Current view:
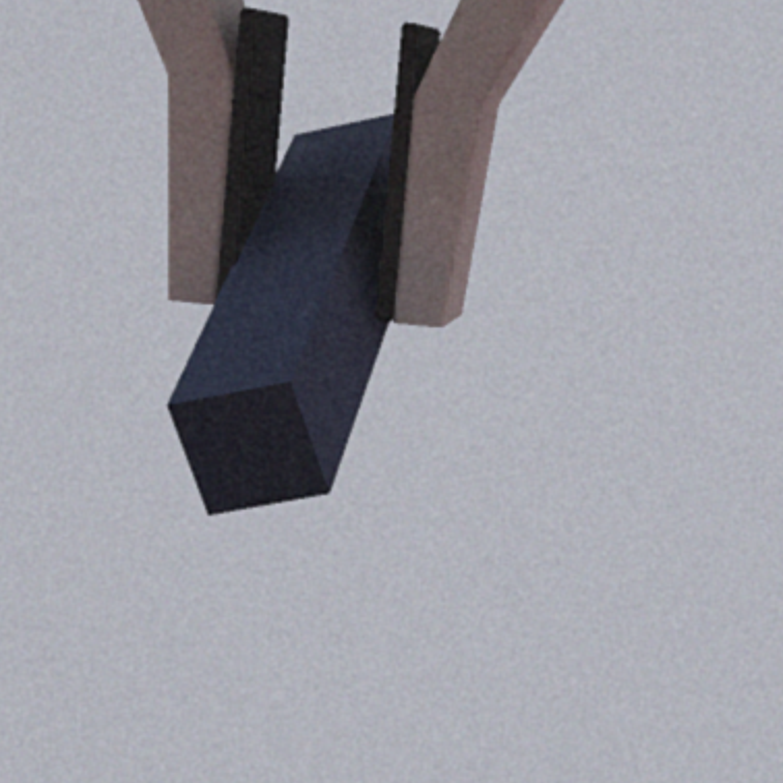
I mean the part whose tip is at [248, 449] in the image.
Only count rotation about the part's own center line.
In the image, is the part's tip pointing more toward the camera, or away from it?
toward
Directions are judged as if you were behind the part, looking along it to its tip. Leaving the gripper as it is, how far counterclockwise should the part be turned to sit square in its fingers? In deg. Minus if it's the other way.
18
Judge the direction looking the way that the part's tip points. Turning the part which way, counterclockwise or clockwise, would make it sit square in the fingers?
counterclockwise
